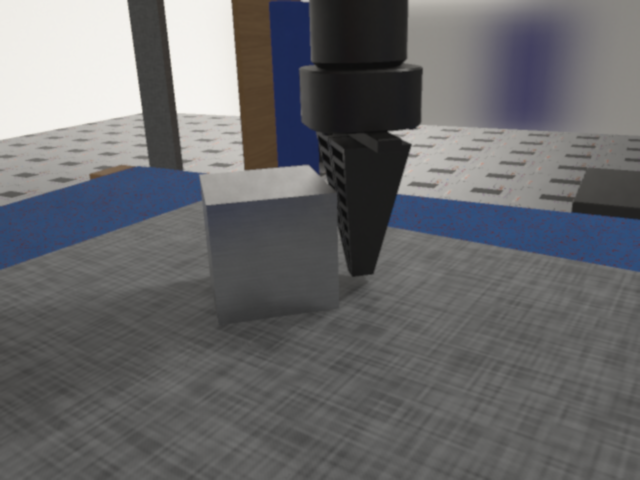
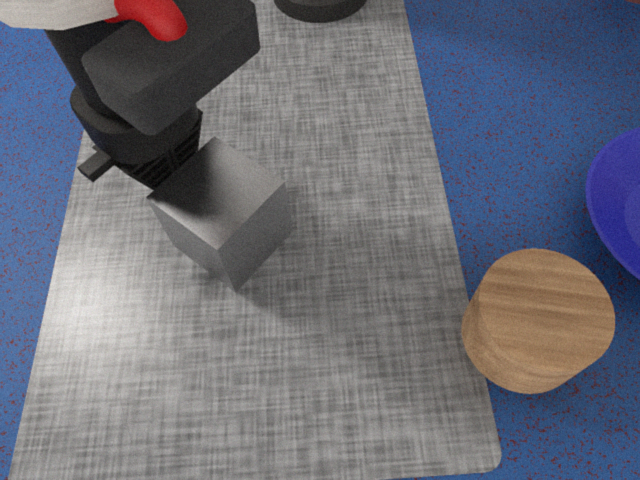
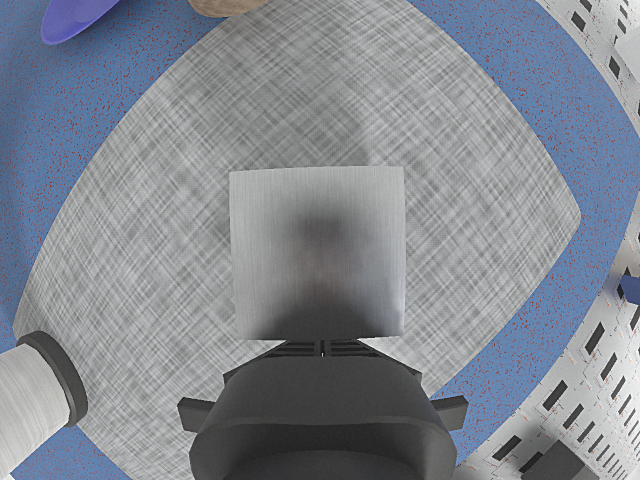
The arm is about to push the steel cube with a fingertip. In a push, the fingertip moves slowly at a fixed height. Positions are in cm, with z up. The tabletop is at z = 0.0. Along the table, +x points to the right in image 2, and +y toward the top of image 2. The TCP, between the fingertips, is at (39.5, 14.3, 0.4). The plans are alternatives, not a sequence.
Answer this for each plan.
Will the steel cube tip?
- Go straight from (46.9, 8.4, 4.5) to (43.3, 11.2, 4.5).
No.
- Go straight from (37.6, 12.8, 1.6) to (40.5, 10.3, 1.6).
No.
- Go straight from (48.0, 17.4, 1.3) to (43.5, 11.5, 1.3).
No.
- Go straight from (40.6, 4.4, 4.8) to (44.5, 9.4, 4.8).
No.
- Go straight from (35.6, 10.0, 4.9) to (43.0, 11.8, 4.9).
No.
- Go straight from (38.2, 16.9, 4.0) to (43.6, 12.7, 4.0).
No.
